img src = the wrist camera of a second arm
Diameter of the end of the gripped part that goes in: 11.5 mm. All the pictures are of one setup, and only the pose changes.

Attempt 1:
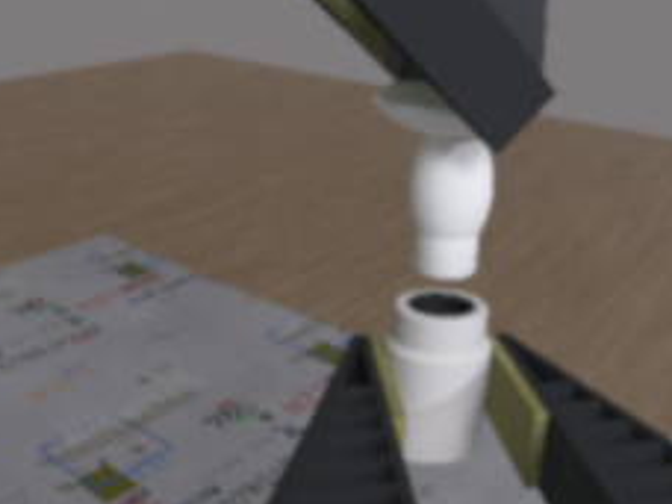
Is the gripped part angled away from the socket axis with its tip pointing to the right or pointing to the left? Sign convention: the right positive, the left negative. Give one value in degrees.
0
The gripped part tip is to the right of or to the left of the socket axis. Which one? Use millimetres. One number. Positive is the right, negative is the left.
0.0
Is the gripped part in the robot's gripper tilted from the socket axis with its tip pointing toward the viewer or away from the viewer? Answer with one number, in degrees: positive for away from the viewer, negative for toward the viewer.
0

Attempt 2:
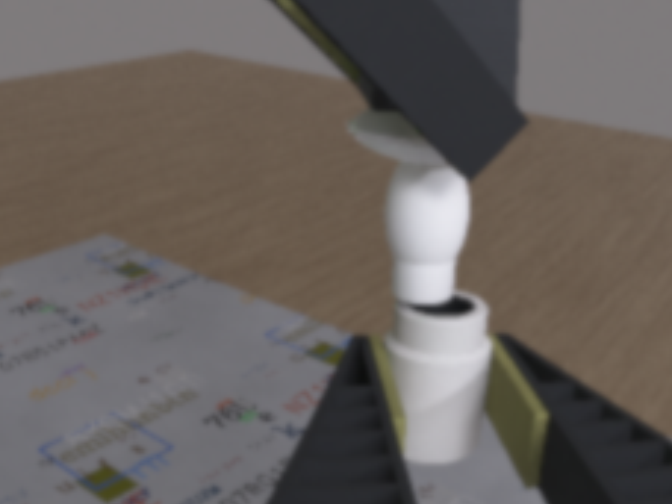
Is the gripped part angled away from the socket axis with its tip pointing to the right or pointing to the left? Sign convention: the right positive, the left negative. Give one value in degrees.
1
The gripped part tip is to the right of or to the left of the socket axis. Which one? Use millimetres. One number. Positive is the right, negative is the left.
-3.9
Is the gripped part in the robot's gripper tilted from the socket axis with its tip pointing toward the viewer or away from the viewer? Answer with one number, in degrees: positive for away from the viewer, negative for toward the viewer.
1

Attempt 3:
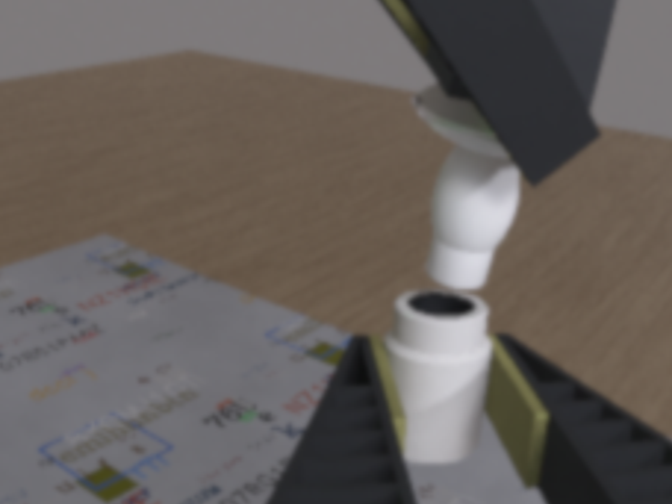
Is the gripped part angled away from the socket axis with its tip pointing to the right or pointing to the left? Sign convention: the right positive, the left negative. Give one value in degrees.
-9
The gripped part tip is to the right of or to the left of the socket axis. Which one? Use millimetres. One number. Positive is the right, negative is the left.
2.0
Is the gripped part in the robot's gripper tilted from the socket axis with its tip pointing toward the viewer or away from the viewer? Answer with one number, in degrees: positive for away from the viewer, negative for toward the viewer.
6
